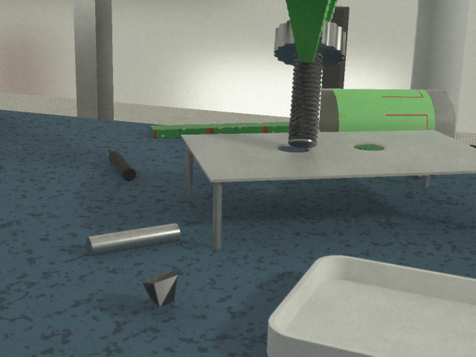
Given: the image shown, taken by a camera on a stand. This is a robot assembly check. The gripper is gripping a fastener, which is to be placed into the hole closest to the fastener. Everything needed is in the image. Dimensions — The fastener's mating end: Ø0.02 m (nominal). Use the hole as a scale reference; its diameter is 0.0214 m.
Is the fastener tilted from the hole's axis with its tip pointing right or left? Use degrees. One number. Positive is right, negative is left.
-1
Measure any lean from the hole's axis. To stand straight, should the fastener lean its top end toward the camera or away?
toward
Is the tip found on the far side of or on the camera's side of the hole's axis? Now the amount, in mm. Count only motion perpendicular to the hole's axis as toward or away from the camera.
Hard to tell from this view: somewhere between 15 mm to the camera's side and 2 mm to the camera's side. I'd look again from closer, or from another side.
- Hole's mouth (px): (293, 148)
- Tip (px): (302, 144)
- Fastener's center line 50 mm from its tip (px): (307, 73)
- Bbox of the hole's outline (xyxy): [277, 144, 309, 151]
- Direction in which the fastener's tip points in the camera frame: [-0.09, 0.97, -0.20]
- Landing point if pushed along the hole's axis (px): (302, 151)
